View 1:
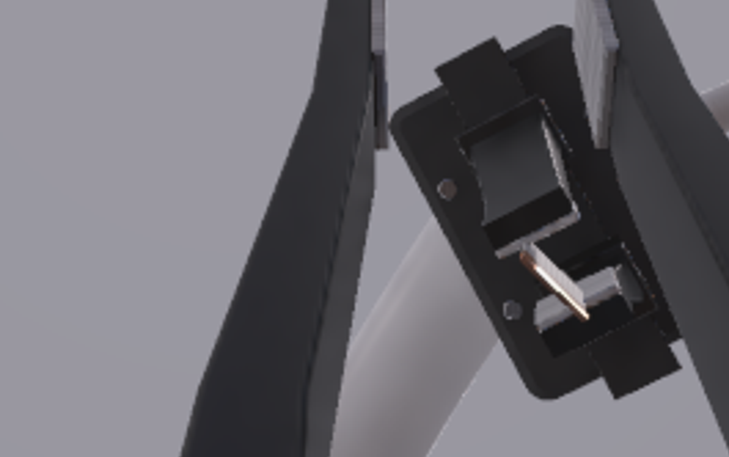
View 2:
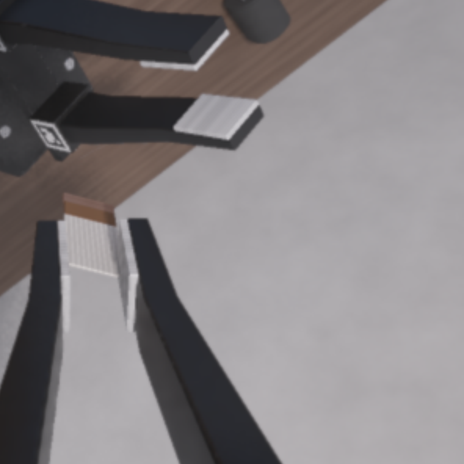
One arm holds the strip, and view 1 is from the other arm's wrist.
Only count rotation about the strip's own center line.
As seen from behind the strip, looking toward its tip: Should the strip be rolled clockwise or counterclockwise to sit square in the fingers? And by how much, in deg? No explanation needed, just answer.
18° counterclockwise
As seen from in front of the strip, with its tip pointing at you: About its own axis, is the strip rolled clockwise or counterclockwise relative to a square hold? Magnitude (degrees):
18° counterclockwise
